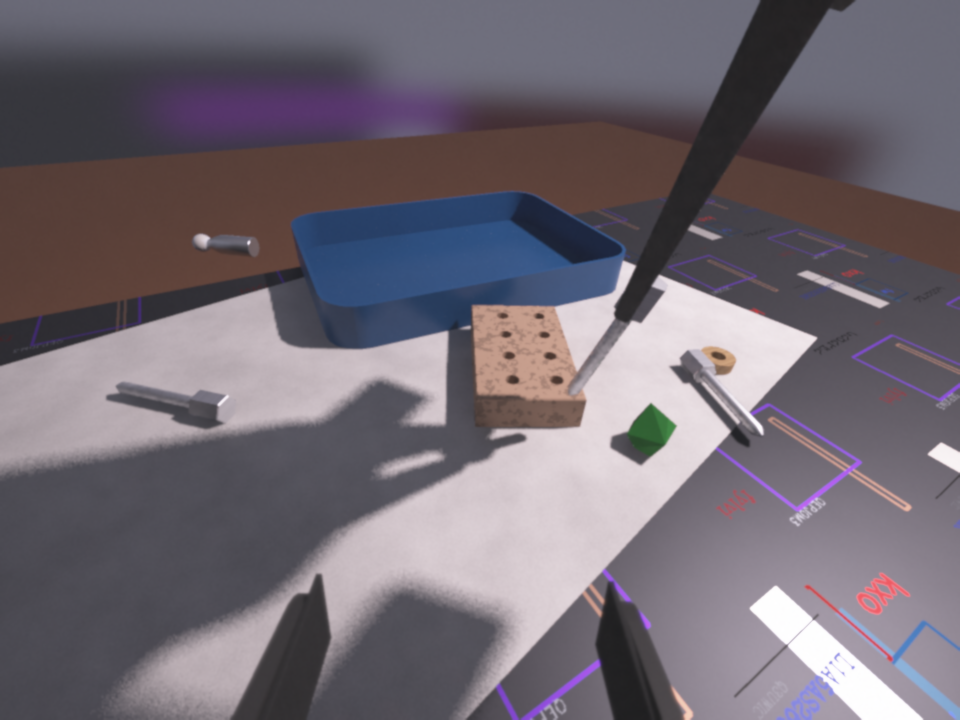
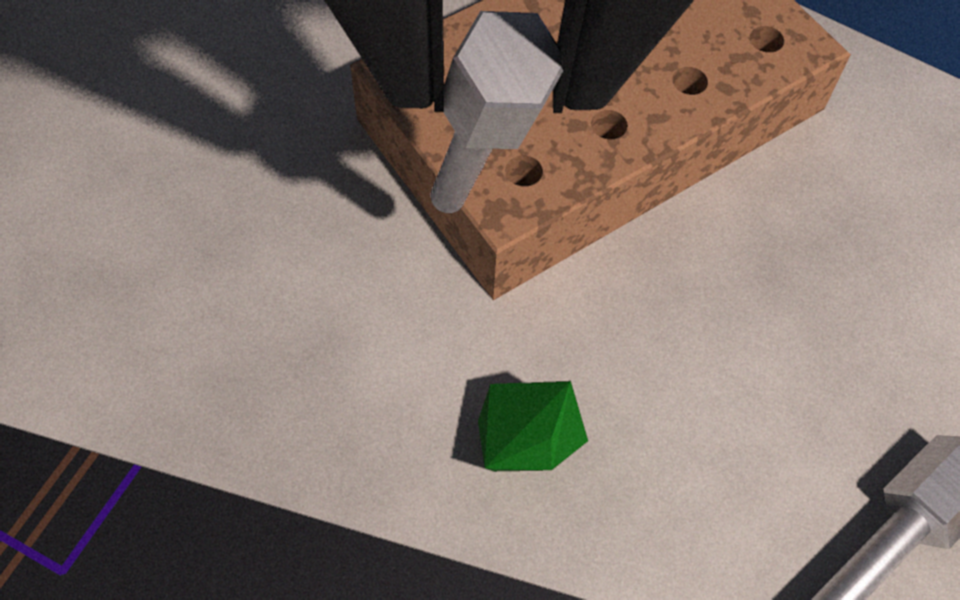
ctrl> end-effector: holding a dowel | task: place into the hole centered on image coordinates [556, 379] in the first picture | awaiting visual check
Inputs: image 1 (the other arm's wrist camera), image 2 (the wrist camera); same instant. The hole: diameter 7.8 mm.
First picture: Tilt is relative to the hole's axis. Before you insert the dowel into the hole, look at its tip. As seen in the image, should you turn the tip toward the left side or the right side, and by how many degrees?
The right side, 19 degrees

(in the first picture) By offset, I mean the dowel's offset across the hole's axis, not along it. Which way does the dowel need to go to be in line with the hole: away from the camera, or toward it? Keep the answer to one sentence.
It needs to go away from the camera.

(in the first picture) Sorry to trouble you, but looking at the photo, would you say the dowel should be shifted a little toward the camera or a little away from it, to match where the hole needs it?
away

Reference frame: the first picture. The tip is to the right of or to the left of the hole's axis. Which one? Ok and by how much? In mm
right, 8 mm

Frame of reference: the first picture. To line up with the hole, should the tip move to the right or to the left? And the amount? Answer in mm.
left, 8 mm
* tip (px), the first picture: x=569, y=394
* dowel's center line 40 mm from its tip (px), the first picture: x=613, y=332
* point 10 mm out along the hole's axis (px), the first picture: x=559, y=365
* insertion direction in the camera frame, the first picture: [-0.04, 0.79, 0.61]
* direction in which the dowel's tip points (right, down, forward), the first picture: [-0.36, 0.72, 0.60]
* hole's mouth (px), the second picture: x=524, y=170
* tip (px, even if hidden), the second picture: x=445, y=201
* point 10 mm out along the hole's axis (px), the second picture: x=527, y=141
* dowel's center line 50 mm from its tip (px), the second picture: x=488, y=109
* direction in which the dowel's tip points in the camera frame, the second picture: [-0.16, 0.18, 0.97]
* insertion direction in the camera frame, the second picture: [-0.02, 0.47, 0.88]
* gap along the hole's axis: 8 mm
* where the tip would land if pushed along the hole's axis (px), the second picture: x=445, y=223
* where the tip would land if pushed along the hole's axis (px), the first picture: x=567, y=405

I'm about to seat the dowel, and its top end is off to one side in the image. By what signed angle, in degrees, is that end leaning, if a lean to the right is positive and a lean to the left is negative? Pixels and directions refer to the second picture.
9°

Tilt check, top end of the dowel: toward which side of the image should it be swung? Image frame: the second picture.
Left

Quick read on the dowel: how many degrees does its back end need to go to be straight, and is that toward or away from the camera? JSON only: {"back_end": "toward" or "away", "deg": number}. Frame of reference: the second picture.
{"back_end": "away", "deg": 17}
